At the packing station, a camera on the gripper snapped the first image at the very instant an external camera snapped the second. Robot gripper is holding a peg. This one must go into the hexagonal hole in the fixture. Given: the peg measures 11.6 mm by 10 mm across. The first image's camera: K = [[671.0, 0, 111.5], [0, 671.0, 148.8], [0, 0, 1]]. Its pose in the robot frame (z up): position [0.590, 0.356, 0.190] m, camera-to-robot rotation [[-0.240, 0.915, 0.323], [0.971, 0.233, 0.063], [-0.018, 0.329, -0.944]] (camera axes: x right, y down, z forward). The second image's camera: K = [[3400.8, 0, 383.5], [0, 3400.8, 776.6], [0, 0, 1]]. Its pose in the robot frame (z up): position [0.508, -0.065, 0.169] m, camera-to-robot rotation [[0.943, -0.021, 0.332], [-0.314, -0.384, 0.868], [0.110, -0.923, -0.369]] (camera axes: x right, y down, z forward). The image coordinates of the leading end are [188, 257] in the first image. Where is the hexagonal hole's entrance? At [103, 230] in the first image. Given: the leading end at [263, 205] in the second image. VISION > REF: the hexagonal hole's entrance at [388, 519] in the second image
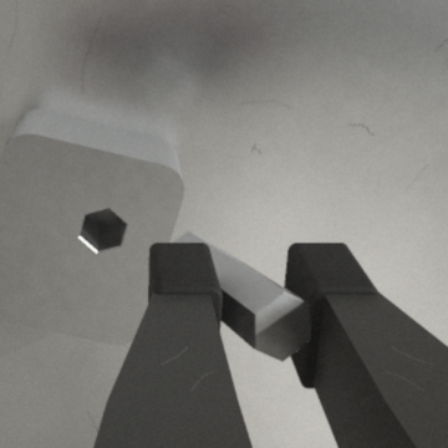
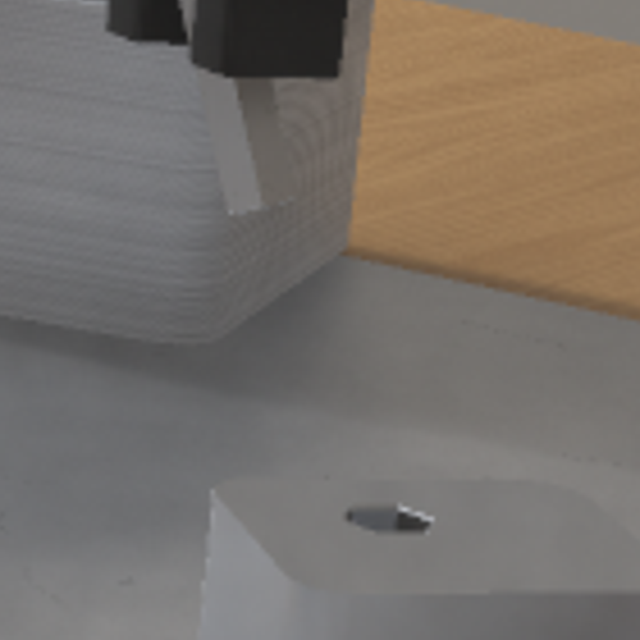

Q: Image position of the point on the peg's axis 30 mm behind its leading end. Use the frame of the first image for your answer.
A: [257, 307]
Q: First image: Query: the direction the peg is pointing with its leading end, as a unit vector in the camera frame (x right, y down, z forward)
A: [-0.27, -0.13, 0.95]
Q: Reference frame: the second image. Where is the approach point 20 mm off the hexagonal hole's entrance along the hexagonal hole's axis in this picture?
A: [404, 384]
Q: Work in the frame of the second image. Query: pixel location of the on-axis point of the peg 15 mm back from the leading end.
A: [239, 99]
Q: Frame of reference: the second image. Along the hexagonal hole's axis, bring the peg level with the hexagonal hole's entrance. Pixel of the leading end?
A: [235, 485]
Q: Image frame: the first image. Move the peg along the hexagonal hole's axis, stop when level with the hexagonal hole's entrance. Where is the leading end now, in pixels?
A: [174, 183]
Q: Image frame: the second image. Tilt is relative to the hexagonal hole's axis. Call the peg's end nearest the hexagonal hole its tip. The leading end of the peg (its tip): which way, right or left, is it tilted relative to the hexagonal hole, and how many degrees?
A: Right, 19°
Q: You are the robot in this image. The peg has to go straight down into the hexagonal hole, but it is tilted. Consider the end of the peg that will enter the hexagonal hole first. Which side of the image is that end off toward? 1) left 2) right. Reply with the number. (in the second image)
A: 2
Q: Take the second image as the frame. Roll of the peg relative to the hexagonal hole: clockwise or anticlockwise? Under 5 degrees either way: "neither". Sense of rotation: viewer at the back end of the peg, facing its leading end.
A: Anticlockwise
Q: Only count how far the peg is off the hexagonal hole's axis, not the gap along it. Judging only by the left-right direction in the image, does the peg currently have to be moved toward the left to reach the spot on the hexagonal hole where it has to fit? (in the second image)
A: No
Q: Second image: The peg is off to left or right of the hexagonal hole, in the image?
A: Left
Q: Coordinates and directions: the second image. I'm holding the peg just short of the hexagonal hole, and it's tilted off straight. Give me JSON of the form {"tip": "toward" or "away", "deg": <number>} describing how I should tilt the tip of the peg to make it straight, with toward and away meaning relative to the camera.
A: {"tip": "away", "deg": 8}
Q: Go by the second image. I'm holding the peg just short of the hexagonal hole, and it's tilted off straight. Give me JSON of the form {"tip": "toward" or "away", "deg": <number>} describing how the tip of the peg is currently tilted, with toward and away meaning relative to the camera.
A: {"tip": "toward", "deg": 8}
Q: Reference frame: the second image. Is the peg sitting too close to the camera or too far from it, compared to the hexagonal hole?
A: Too far
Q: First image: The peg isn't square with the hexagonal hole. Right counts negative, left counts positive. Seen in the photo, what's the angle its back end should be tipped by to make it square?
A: 17°
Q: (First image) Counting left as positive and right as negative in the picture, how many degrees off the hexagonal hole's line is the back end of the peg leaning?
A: -17°
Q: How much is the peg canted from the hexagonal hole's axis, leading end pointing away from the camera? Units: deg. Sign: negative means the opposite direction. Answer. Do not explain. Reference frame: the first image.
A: 11
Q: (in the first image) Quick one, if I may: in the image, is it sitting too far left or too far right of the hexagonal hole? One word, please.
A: right
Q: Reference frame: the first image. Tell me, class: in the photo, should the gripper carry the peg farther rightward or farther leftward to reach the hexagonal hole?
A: It should carry it farther leftward.
